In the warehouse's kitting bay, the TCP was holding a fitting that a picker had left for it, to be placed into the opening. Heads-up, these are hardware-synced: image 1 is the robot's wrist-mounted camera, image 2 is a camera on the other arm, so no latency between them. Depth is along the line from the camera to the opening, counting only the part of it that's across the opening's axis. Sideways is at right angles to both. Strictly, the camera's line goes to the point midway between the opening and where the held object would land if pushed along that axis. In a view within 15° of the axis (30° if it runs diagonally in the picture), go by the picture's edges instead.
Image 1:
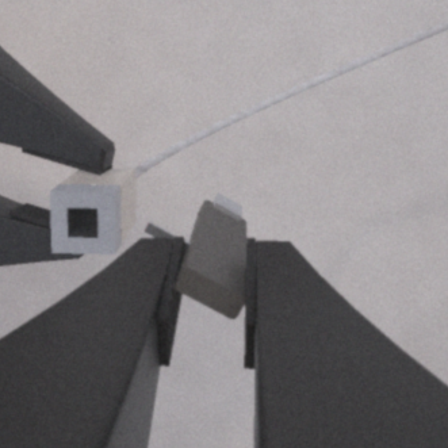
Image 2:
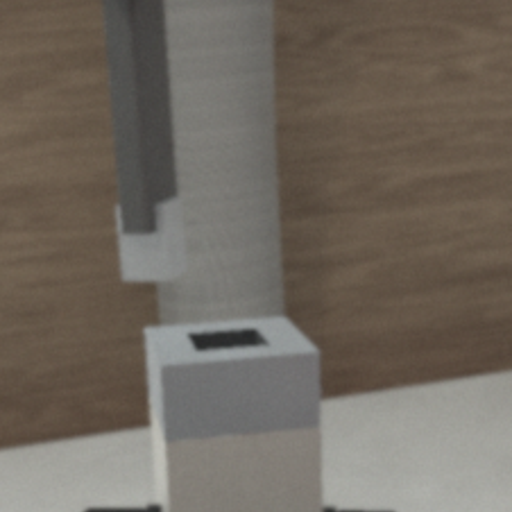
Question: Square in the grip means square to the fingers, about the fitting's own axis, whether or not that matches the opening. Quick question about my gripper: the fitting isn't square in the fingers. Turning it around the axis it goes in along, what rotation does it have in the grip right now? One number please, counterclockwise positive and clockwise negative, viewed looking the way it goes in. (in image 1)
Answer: -28°
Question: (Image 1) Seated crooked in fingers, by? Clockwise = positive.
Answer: +28°
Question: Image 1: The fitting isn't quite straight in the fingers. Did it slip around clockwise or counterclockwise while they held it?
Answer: It slipped around clockwise, 28 degrees.
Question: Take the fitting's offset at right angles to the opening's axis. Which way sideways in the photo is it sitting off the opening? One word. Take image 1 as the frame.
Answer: right
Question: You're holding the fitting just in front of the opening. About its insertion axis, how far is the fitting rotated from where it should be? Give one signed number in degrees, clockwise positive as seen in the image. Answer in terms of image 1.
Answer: +28°
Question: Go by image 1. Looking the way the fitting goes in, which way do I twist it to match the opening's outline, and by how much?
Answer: Counterclockwise, 28°
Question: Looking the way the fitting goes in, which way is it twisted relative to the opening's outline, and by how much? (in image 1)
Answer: Clockwise, 28°
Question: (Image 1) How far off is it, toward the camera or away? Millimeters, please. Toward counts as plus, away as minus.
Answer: +17.0 mm
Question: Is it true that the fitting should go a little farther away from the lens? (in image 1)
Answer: Yes
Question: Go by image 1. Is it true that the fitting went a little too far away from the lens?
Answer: No
